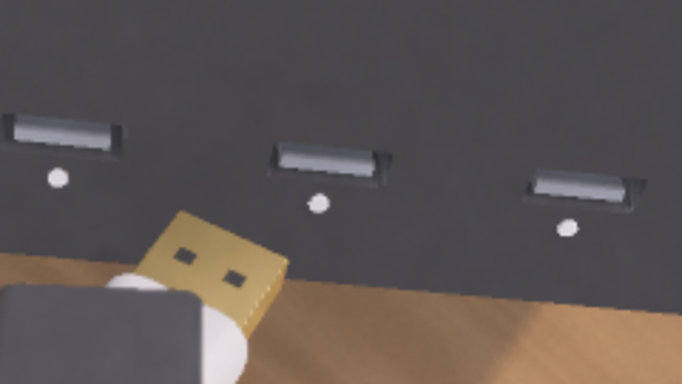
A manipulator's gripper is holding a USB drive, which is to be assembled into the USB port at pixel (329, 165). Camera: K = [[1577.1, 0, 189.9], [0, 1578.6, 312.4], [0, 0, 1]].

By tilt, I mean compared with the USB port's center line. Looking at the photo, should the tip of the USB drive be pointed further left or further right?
It should be pointed further left.
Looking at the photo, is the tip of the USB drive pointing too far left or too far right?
It's pointing too far right.
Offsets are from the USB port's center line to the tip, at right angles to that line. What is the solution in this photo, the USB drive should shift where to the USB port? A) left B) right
B
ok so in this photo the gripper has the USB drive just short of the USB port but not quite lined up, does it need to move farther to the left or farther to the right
farther to the right
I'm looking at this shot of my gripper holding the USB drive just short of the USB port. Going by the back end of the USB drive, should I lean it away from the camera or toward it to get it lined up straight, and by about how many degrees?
Away from the camera, 7.7°
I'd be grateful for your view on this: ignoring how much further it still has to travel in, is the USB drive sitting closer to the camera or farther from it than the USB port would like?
farther
